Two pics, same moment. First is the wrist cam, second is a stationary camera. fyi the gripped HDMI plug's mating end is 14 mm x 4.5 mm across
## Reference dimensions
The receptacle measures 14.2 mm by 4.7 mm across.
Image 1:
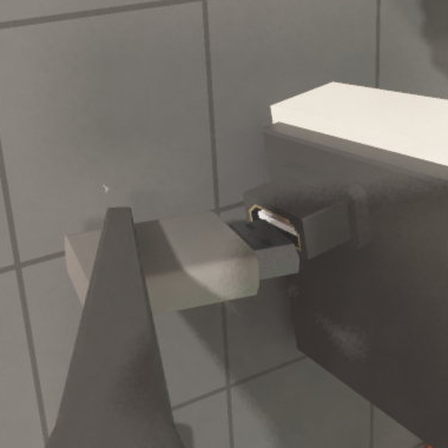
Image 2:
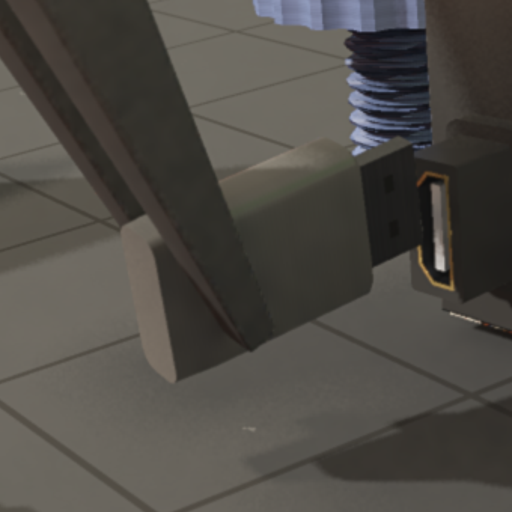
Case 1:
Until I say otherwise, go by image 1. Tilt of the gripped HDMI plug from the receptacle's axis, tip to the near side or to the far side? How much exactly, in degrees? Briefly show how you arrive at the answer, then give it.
If it were straight, the gripped HDMI plug would be seen about 61° from end-on
It's seen about 62° from end-on
Its back end leans 62 - 61 = 1° to the far side, so its tip points to the near side
Final answer: 1° to the near side

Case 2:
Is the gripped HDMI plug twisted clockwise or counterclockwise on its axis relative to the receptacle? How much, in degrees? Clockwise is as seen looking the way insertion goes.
6° clockwise

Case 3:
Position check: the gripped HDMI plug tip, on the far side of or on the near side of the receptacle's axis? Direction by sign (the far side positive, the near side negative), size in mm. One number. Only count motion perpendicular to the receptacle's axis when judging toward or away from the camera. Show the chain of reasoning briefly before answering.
Image 1: tip at [279, 241], receptacle at [273, 224]
Image 2: tip at [407, 187], receptacle at [433, 229]
Let g be the gap along the axis, d the offset away from image 1's camera, and s the offset downward in image 1
s ≈ 3.2 mm
In image 1 it looks 0.4 mm out along the axis: 0.87 g + 0.49 d - 0.01 s = 0.4
In image 2 it looks -5.9 mm across the axis (down is positive): 1.0 d - 0.07 s = -5.9
Solving: g = 3.7 mm, d = -5.7 mm
Final answer: -5.7

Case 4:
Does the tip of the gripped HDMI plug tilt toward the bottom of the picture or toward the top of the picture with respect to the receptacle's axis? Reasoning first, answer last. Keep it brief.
Tip at [279, 241]
30 mm back along its center line: [119, 270]
If it were straight, that would be at [132, 310]
The difference has a component of 41.7 px toward the top of the picture
At about 6.12 px/mm, that's 41.7 / 6.12 = 6.8 mm
Its back end leans asin(6.8 / 30) = 13° that way, so its tip points toward the bottom of the picture
Final answer: Down

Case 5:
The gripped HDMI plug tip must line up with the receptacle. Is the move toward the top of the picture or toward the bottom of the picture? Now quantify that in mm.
3.2 mm up

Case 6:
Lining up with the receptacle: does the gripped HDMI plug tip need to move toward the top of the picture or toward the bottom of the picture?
Up
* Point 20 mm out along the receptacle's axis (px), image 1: [184, 265]
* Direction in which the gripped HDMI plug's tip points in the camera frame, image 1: [0.96, -0.13, 0.24]
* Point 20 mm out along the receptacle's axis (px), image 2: [319, 278]
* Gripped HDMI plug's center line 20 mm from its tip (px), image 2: [272, 248]
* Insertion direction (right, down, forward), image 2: [0.78, -0.25, 0.57]
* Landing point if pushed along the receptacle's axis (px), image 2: [428, 179]
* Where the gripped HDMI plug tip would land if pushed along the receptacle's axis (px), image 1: [295, 234]

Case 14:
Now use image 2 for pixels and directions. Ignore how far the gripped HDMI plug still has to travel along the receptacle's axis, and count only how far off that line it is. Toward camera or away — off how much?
2.7 mm toward the camera.

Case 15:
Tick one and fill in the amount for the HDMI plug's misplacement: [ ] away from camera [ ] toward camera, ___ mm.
Toward camera, 2.7 mm

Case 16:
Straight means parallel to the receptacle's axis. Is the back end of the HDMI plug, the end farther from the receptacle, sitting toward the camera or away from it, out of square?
Away from it

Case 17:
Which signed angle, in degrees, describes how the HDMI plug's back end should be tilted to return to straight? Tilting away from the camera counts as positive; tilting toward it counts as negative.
-13°
